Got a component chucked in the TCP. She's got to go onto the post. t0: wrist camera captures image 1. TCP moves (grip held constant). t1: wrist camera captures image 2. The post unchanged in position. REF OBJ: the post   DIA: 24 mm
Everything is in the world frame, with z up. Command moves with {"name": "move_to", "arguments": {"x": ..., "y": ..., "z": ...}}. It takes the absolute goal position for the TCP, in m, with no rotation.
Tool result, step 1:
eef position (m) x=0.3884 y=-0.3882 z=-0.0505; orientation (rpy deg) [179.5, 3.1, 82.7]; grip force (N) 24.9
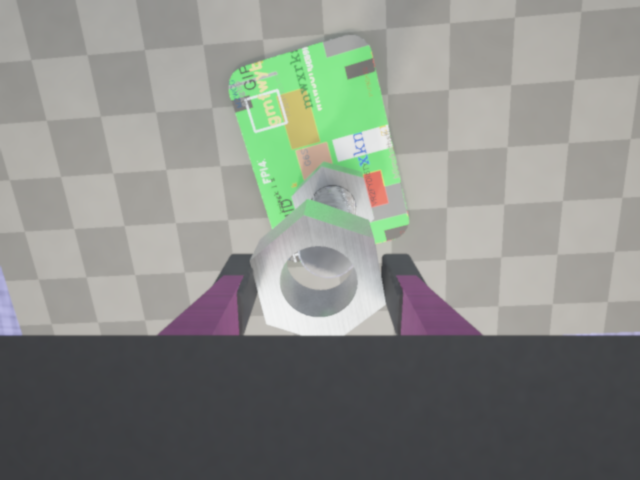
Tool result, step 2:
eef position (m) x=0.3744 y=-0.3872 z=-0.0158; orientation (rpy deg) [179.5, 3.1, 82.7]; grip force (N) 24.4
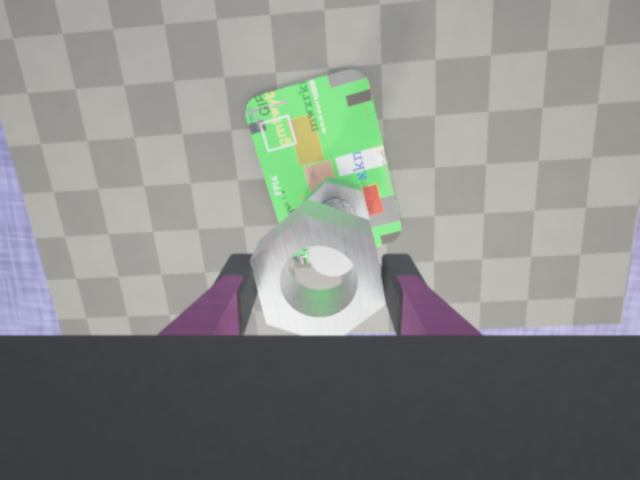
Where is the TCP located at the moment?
x=0.3744 y=-0.3872 z=-0.0158
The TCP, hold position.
{"name": "move_to", "arguments": {"x": 0.3744, "y": -0.3872, "z": -0.0158}}
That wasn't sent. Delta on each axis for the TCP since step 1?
x=-0.0140 y=0.0010 z=0.0347
